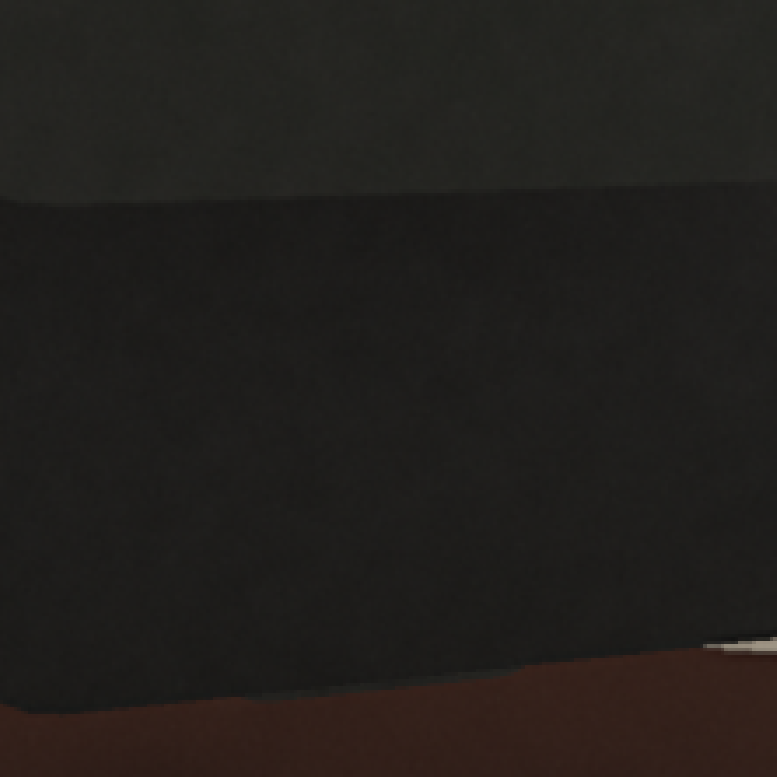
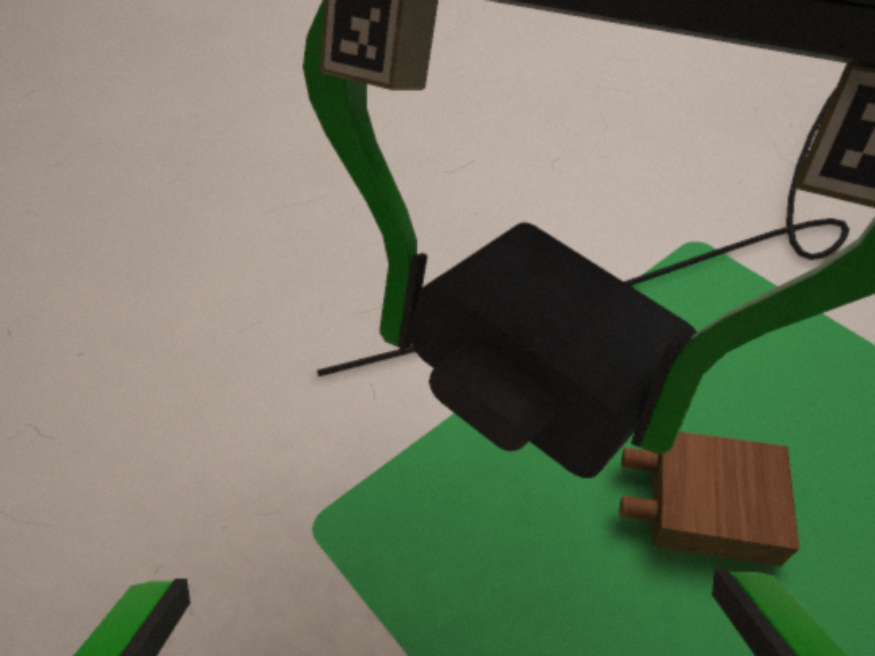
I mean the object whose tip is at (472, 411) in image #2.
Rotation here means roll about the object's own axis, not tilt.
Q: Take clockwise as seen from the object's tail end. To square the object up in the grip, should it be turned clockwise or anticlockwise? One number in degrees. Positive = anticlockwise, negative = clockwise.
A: -11
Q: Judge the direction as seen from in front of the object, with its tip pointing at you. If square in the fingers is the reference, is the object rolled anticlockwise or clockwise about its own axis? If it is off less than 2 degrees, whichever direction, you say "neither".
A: Clockwise
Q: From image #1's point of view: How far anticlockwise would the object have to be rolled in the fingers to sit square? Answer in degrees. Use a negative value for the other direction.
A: -11
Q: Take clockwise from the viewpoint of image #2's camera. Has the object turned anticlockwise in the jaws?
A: No
